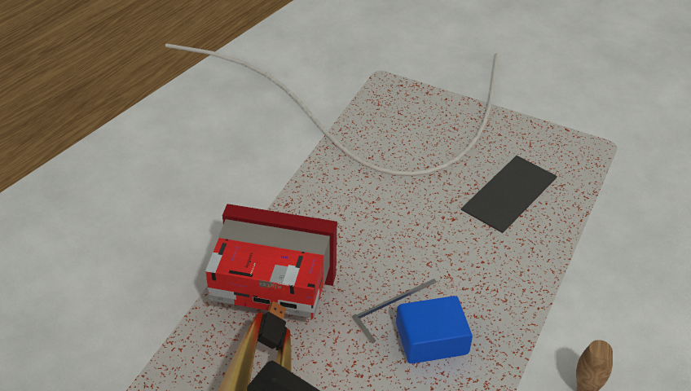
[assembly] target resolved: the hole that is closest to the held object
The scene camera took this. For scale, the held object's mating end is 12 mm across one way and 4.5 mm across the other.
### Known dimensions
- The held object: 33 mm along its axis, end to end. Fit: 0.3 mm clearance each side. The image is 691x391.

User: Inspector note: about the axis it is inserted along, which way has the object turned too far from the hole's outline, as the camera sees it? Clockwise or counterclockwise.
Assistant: clockwise
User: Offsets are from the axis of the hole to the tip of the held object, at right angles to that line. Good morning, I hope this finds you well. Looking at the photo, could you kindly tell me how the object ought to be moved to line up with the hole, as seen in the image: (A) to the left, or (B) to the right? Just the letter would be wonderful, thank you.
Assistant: B
